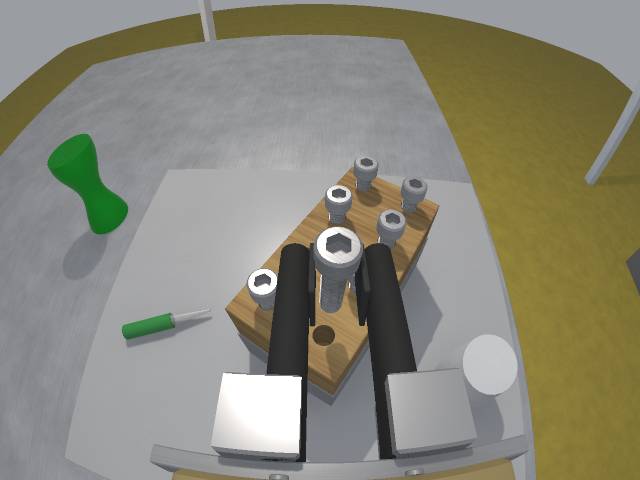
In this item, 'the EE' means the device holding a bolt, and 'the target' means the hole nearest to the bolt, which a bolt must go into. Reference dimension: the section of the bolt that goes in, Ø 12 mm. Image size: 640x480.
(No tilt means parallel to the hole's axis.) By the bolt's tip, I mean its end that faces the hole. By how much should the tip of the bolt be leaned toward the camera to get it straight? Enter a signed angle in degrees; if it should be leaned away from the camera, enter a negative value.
2°

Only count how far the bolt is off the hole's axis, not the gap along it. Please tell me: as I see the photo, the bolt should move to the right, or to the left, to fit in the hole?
To the left

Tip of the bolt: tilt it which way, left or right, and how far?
2° to the right

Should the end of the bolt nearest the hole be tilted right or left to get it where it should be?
right

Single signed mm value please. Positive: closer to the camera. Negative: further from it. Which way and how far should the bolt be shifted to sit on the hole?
9

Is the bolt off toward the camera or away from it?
away
